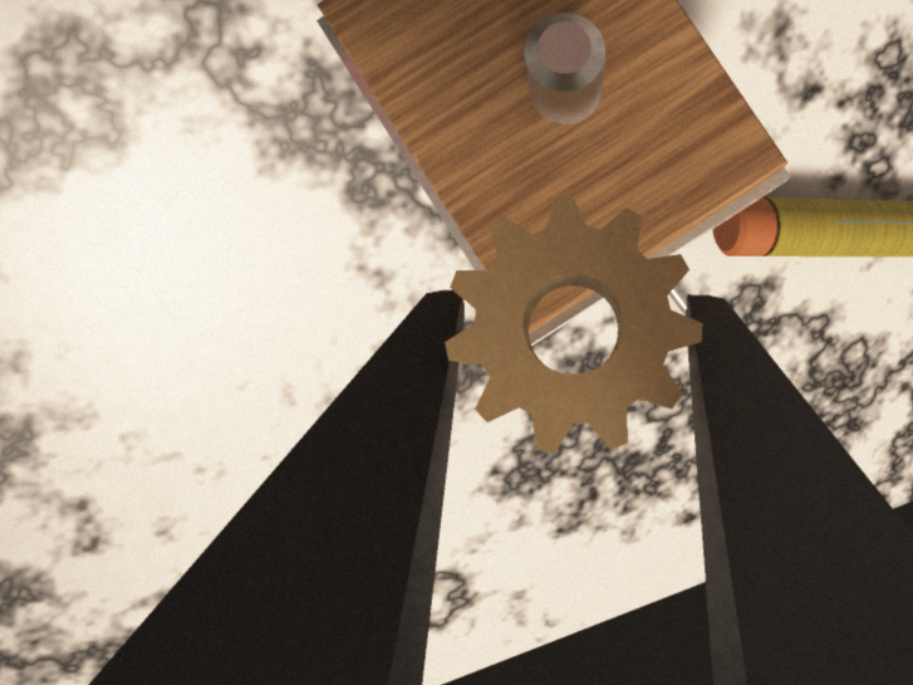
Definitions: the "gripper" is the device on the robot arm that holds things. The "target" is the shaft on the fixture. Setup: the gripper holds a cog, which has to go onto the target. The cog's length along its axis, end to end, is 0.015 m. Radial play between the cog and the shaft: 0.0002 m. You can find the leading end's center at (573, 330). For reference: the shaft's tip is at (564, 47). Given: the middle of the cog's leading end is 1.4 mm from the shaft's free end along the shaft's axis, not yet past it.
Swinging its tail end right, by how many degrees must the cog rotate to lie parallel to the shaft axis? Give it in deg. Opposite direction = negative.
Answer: 0
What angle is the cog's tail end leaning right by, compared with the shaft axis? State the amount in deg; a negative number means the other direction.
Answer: 0
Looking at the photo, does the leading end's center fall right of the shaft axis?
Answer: Yes
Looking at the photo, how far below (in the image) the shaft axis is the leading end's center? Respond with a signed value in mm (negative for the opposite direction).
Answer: 35.3
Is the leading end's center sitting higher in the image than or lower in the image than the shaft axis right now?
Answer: Lower
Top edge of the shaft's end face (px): (564, 21)
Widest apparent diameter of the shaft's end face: 53 px
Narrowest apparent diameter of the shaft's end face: 51 px
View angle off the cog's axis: 3 degrees
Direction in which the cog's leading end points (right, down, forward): [0.00, 0.13, 0.99]
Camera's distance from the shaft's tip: 13.9 cm
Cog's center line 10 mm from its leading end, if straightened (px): (573, 325)
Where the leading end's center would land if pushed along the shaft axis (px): (573, 330)
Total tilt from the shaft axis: 0 degrees
